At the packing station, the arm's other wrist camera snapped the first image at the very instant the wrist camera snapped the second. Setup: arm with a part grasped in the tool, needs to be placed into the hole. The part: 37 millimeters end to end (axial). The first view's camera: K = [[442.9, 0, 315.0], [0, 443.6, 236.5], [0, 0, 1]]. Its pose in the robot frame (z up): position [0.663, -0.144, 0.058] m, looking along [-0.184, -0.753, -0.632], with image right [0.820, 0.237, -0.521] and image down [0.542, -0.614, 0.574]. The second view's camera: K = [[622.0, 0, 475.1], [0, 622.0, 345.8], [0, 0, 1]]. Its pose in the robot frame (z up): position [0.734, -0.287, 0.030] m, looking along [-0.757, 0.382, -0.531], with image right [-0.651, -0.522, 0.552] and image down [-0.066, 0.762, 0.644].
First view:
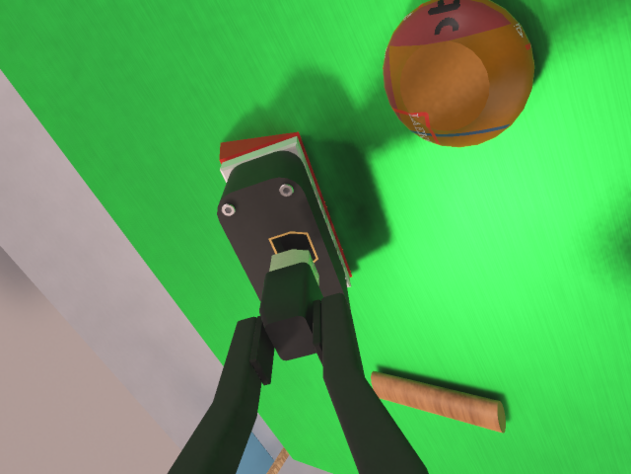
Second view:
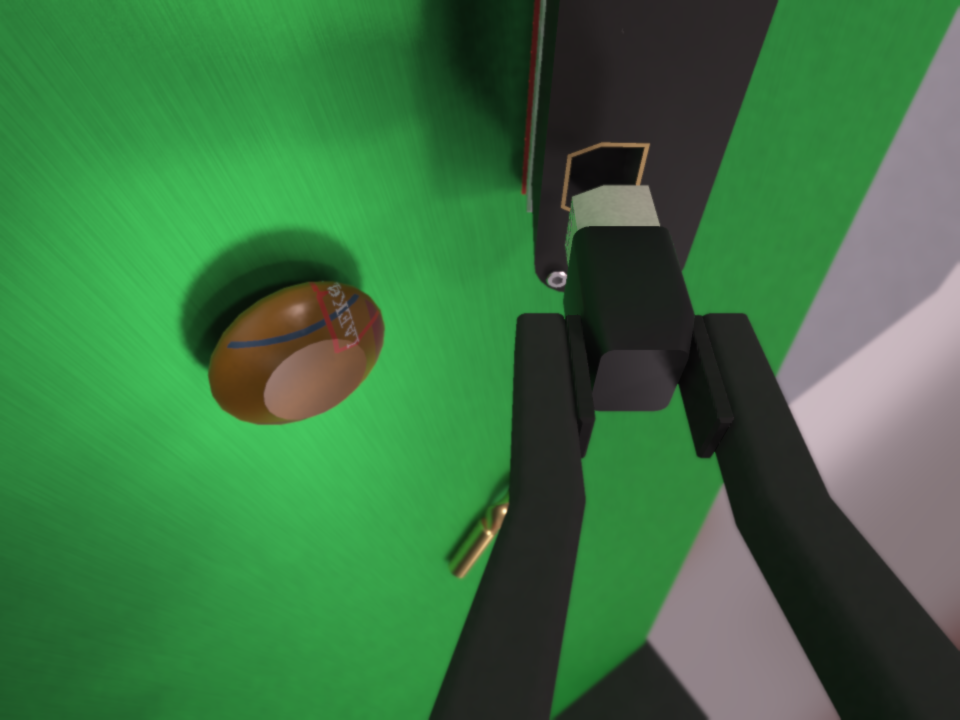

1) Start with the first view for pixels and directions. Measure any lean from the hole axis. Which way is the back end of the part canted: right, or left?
It's canted left.
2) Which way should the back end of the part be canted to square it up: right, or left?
It should be canted right.
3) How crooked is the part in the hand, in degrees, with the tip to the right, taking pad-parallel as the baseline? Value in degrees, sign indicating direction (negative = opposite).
0
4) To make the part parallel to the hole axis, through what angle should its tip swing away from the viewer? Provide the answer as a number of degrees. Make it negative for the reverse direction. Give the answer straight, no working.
1
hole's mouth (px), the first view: (295, 251)
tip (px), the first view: (296, 267)
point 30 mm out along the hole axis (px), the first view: (294, 299)
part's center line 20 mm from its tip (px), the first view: (294, 302)
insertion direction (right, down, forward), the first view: [-0.03, -0.49, 0.87]
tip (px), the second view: (603, 220)
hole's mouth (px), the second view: (602, 183)
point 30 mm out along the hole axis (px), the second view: (619, 292)
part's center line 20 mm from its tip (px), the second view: (619, 299)
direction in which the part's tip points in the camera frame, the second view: [0.00, -0.77, 0.64]
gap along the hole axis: 12 mm
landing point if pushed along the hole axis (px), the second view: (597, 182)
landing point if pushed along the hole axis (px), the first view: (297, 251)
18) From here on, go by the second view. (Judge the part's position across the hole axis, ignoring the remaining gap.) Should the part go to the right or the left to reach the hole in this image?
The right
